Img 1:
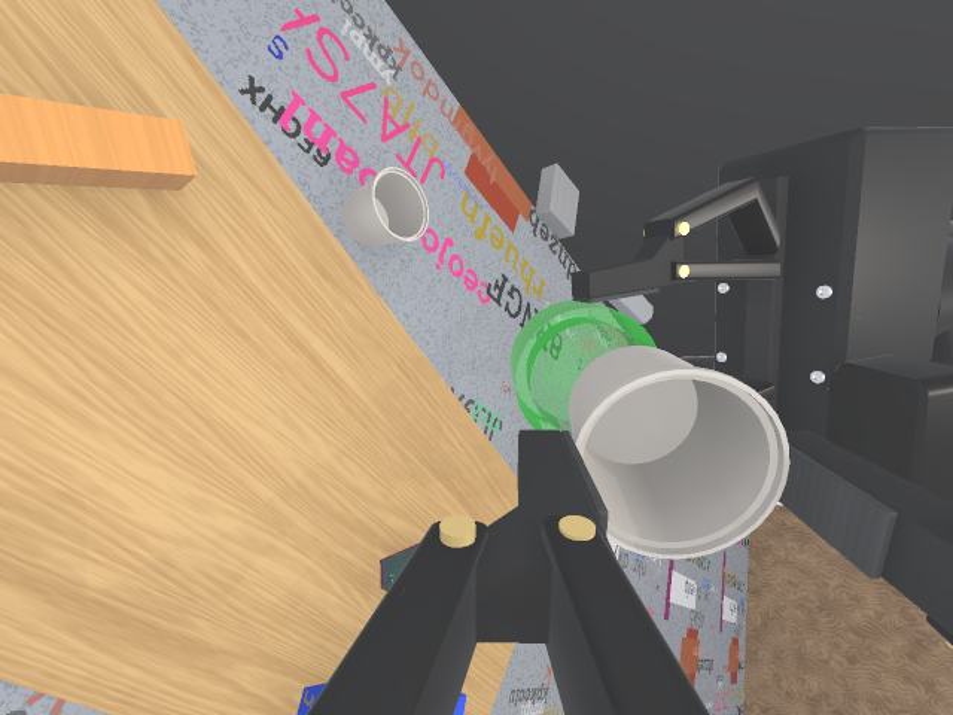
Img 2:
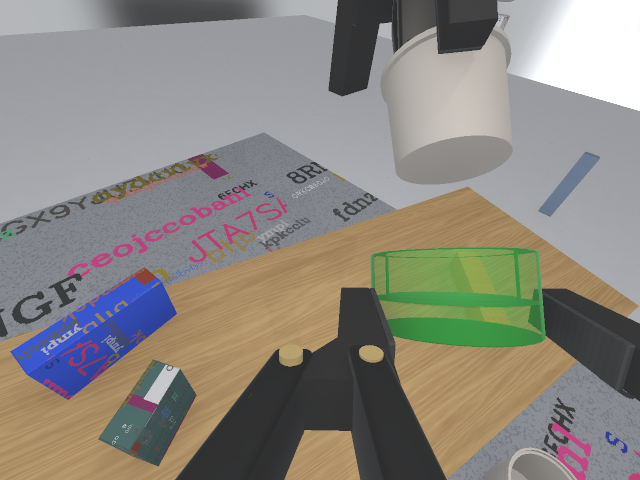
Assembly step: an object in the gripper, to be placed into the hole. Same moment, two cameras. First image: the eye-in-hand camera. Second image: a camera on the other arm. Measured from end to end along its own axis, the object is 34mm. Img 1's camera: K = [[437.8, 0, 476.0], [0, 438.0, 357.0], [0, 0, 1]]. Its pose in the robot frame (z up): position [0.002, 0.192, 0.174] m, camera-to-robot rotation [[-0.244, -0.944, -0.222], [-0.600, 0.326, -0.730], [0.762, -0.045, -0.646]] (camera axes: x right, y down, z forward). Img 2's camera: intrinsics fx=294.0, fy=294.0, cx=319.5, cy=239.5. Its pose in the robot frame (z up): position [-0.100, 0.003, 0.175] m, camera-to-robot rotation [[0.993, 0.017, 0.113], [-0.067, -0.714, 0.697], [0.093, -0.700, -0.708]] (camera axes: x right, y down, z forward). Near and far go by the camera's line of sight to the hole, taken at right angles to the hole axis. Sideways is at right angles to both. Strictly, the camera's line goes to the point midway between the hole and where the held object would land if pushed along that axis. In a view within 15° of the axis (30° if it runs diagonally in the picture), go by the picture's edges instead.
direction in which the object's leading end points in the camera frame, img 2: [0.01, 0.98, -0.20]
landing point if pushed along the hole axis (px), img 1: (603, 378)
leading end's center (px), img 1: (633, 407)
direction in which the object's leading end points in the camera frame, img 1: [0.09, -0.25, 0.96]
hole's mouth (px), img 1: (588, 381)
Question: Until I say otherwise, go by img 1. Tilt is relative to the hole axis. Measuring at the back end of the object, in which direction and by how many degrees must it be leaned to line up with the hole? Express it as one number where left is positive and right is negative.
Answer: -5°
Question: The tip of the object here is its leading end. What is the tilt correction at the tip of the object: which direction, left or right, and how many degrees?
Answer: Left, 5°
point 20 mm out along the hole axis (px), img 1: (605, 400)
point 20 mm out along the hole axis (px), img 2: (443, 194)
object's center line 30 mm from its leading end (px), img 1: (671, 460)
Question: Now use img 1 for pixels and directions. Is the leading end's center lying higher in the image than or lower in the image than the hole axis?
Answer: higher
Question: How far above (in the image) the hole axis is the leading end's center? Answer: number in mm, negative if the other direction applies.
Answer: 1.0
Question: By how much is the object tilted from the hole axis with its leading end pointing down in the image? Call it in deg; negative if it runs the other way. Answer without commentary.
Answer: -1
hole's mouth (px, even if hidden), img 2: (446, 253)
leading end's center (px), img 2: (449, 164)
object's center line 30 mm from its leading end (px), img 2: (441, 83)
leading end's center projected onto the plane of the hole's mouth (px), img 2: (454, 252)
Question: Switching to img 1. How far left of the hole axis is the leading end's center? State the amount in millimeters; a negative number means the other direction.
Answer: -4.9
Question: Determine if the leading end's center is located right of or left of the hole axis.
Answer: right
